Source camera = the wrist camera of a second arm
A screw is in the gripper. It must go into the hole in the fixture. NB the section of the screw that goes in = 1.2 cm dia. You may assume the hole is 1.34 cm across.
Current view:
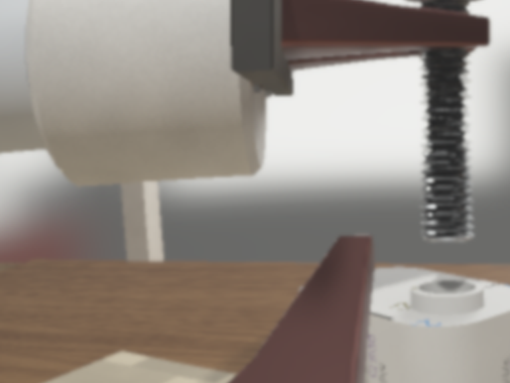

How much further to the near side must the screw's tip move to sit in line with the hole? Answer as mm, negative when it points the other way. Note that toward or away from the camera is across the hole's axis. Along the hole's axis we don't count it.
0
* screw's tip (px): [447, 238]
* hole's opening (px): [447, 287]
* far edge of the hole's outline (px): [446, 280]
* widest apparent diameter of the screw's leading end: 51 px
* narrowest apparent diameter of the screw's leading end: 9 px
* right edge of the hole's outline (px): [476, 286]
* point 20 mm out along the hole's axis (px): [445, 200]
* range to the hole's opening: 16.4 cm
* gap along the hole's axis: 11 mm
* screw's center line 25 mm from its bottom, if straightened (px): [445, 126]
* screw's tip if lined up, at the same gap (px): [446, 238]
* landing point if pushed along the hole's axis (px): [448, 286]
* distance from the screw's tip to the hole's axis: 0 mm
